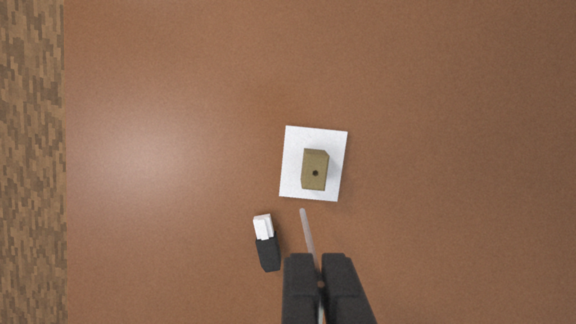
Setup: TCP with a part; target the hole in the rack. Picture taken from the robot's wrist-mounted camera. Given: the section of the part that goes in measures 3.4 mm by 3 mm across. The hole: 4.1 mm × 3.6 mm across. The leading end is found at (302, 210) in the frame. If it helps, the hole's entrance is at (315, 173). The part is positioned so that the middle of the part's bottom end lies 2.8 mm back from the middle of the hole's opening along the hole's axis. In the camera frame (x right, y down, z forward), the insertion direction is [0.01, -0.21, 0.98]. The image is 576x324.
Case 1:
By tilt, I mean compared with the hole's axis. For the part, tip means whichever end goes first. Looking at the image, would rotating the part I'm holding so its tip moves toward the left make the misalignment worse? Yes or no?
Yes

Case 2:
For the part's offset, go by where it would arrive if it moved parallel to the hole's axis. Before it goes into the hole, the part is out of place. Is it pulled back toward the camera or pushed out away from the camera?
Pushed out

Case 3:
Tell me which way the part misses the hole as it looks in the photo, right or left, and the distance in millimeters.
Left, 12.9 millimeters

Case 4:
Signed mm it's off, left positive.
12.9 mm

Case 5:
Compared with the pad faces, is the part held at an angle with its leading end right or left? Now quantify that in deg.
4° left

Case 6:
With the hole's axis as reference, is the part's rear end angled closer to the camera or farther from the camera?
Farther

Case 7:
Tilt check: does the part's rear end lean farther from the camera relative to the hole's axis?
Yes

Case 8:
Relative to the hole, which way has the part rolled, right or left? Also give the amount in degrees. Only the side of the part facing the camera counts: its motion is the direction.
Can't tell exactly from this view: somewhere between 38° left and 5° right. A closer look or another angle would help.

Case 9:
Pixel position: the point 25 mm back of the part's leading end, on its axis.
(308, 235)

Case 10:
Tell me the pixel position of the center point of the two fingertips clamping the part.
(316, 273)

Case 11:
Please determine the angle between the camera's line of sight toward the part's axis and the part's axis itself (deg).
32

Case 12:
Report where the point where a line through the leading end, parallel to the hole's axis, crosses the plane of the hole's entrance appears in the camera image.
(301, 208)
